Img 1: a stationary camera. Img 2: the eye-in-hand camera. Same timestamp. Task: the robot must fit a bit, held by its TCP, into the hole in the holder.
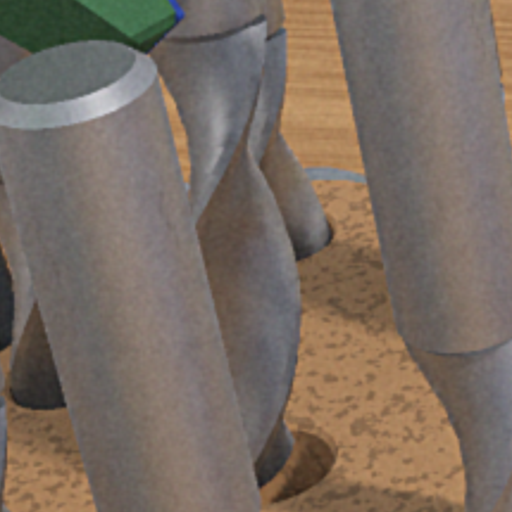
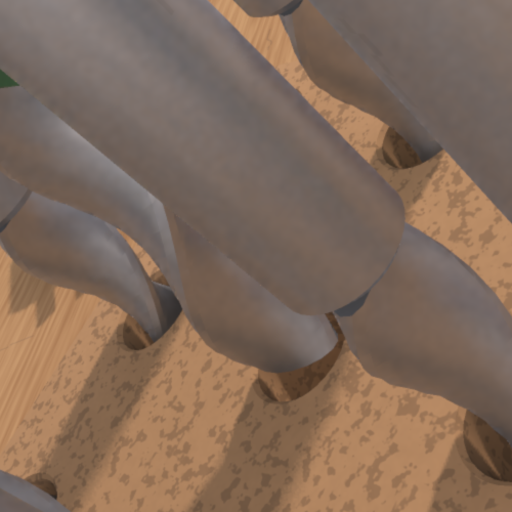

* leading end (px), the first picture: x=259, y=462
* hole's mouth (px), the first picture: x=268, y=462
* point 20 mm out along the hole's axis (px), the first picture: x=224, y=277
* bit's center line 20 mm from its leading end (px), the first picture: x=234, y=274
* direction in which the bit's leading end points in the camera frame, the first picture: [0.08, 0.89, 0.44]
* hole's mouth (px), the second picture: x=297, y=348
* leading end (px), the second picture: x=297, y=350
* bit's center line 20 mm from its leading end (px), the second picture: x=168, y=236
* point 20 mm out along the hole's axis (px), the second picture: x=169, y=245
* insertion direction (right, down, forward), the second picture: [0.61, 0.59, 0.52]
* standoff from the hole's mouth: 0 mm
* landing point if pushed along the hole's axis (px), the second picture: x=300, y=352
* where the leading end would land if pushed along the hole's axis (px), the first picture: x=260, y=465
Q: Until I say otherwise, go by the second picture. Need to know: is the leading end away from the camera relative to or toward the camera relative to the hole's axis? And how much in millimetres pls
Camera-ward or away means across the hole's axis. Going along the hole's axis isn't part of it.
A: toward, 1 mm
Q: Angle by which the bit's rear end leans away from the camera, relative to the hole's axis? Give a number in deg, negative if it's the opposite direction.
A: 4.3
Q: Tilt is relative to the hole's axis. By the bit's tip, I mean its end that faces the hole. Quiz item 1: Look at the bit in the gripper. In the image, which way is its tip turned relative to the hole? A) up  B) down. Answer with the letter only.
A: B
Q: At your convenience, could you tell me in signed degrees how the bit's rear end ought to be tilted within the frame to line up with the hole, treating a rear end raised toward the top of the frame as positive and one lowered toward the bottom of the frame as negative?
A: -2.5°
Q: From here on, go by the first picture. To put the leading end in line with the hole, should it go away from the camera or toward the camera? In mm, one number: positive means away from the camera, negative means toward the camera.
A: 0
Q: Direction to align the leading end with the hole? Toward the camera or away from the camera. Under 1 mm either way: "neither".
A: neither
